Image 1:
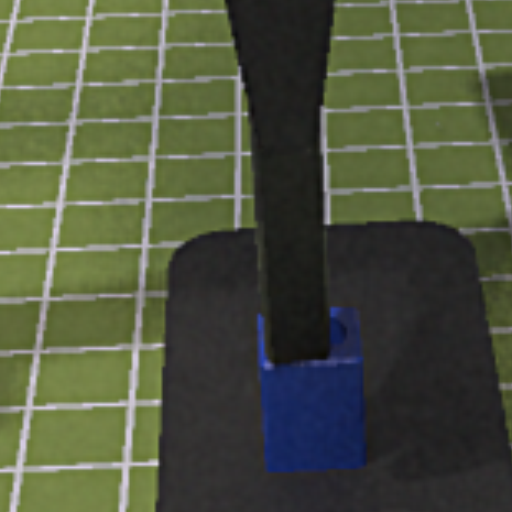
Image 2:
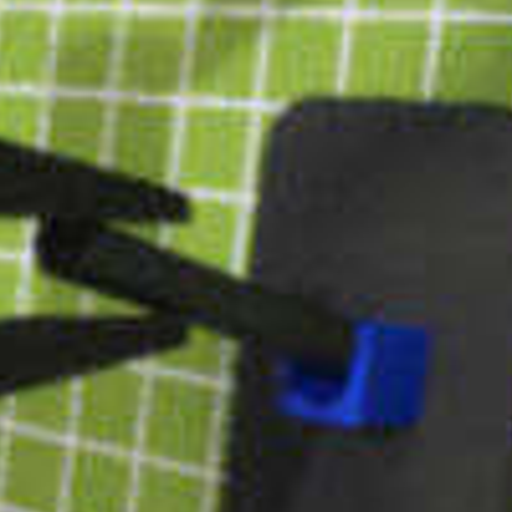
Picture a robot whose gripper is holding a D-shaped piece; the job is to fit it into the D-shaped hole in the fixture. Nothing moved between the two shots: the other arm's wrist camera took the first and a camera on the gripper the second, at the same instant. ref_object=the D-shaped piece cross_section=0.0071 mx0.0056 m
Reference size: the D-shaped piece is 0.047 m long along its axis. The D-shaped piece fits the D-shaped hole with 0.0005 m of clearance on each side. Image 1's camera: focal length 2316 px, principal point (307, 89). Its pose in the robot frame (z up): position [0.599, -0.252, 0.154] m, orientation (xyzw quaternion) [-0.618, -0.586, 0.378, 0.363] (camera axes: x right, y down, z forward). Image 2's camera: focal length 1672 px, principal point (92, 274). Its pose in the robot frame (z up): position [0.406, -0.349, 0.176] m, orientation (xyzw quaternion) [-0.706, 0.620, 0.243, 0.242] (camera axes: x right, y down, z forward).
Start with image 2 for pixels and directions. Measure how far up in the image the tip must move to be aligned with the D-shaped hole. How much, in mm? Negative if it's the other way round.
-3.3
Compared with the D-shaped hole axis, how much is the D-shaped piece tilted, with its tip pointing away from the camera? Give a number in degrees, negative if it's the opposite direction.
+2
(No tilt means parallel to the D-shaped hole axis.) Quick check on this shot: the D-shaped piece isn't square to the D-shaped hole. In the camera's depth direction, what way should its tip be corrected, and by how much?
Toward the camera, 2°
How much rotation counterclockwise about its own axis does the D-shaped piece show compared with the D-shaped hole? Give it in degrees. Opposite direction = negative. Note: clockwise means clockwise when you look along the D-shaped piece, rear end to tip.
+6
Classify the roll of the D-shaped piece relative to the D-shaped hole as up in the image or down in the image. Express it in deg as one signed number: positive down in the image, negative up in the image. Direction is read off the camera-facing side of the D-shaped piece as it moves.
-6
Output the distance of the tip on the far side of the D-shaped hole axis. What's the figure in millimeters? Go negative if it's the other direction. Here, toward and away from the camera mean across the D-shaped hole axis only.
-1.8
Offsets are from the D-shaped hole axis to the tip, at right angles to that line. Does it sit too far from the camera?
No.
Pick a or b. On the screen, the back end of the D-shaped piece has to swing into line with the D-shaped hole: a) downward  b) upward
a
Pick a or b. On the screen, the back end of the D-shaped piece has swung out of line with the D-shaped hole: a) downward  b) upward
b
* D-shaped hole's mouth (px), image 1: (309, 333)
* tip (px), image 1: (297, 348)
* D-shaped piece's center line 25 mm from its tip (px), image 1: (287, 163)
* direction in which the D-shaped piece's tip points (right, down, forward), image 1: [0.04, 0.80, 0.60]
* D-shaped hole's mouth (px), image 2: (320, 370)
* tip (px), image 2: (331, 340)
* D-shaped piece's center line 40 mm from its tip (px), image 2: (108, 256)
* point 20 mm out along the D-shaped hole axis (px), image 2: (212, 371)
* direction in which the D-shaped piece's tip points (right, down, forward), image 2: [0.61, 0.22, 0.76]
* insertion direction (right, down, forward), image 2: [0.64, 0.04, 0.76]
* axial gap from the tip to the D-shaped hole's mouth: 0.6 mm
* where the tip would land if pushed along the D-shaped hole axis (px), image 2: (334, 340)
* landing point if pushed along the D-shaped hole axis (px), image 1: (297, 352)
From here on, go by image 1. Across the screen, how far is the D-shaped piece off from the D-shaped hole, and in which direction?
1.3 mm to the left
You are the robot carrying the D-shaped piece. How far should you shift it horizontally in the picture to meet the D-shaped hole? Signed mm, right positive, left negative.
+1.3 mm
